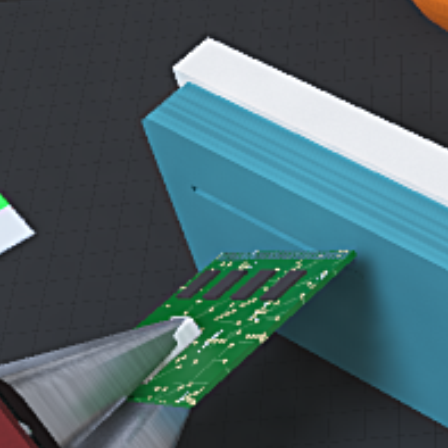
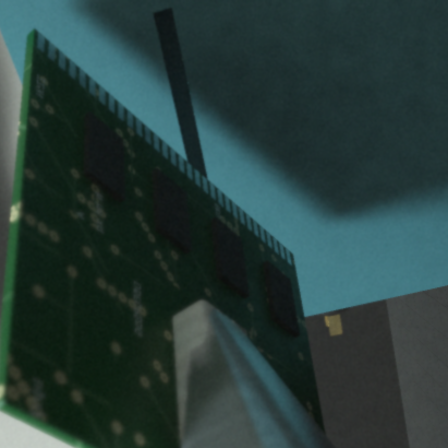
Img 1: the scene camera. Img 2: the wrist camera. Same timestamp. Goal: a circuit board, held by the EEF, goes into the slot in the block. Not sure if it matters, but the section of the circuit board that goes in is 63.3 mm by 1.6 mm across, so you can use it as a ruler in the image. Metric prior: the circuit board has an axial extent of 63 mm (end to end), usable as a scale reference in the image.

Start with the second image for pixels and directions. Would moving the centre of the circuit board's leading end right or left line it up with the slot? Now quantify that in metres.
Right, 0.003 m
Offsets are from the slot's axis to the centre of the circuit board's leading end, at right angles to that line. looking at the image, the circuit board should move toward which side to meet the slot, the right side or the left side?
the right side
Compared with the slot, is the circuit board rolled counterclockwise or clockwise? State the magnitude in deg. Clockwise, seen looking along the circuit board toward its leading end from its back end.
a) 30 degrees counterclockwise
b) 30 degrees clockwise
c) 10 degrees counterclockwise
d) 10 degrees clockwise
a
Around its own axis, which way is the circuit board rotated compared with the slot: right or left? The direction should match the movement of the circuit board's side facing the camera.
Left
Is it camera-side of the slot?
Yes.
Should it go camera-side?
No.
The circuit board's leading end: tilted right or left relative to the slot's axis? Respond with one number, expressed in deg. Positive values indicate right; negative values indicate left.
4
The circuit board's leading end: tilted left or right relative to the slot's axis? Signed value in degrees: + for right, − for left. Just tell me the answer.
4
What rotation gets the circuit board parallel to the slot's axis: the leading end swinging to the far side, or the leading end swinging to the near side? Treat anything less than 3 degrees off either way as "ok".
ok
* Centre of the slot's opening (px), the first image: (275, 231)
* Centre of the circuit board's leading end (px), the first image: (287, 253)
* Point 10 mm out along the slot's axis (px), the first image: (252, 254)
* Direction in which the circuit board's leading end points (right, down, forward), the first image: [0.57, -0.62, 0.54]
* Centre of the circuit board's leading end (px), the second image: (178, 159)
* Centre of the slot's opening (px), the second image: (199, 178)
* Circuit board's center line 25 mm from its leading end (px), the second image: (187, 273)
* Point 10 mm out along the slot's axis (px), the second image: (207, 217)
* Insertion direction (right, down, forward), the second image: [-0.07, -0.82, 0.57]
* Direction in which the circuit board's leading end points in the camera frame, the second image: [0.00, -0.83, 0.56]
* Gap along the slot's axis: 0.006 m
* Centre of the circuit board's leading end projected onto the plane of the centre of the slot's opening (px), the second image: (174, 136)
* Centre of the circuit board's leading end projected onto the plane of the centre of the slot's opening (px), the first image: (300, 239)
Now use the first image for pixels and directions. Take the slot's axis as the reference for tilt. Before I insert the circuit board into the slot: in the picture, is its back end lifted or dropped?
Lifted
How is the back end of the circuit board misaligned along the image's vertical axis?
Tilted up
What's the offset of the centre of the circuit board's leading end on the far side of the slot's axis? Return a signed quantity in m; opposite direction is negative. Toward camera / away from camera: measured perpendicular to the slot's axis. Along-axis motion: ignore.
-0.008
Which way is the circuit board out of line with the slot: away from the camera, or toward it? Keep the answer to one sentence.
It is out of line toward the camera.
